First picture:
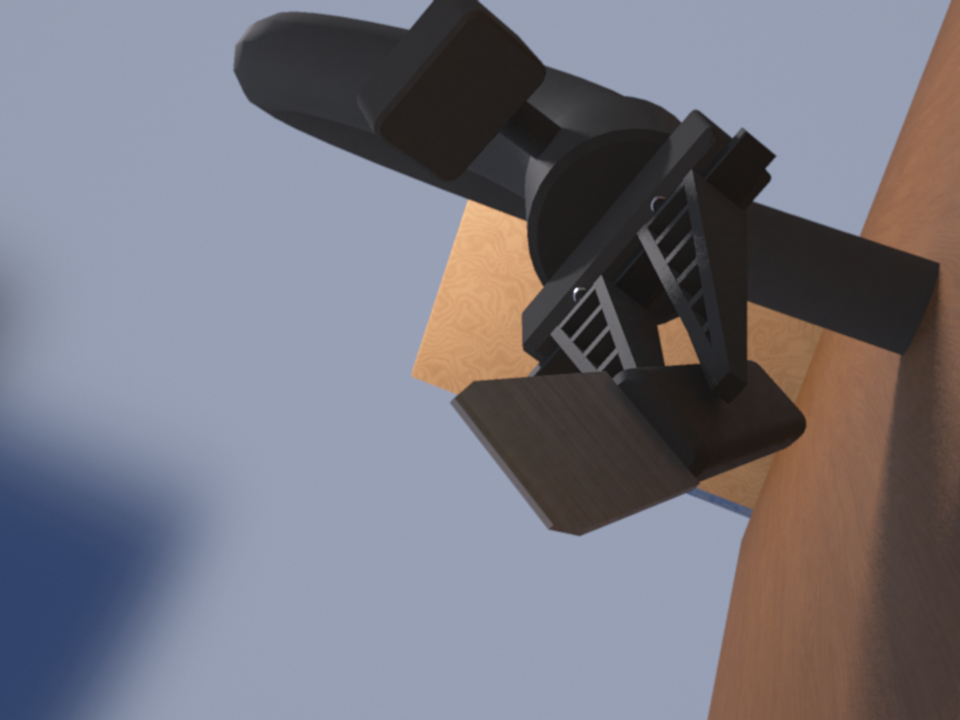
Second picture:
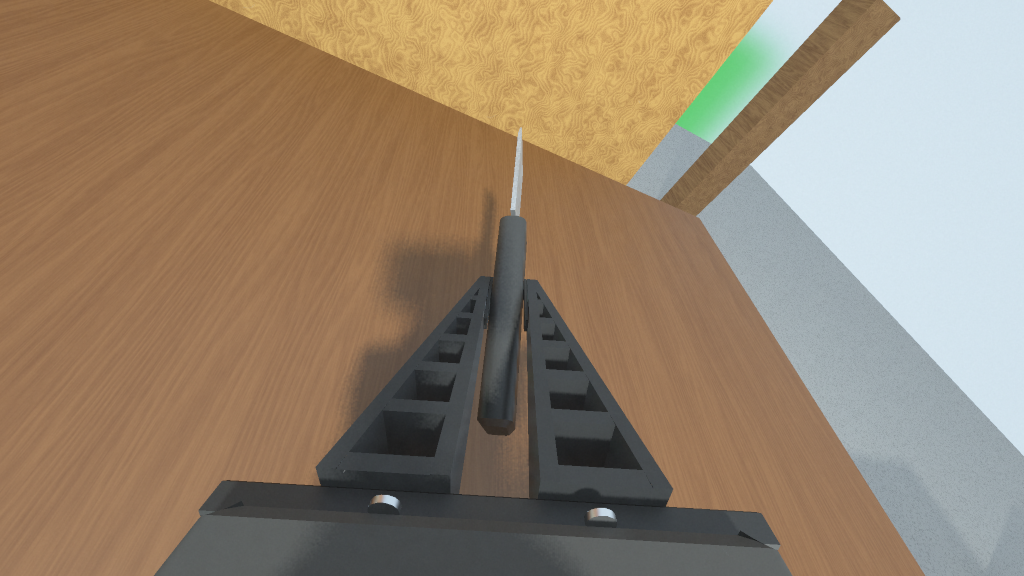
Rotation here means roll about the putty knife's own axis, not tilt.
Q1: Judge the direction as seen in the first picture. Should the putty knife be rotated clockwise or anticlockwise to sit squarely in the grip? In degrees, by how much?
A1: 5° anticlockwise
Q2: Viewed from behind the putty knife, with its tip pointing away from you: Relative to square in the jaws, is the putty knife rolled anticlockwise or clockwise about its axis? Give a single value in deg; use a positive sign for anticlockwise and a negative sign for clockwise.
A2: 5
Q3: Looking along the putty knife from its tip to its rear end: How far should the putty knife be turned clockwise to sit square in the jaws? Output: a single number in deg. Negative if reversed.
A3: -5
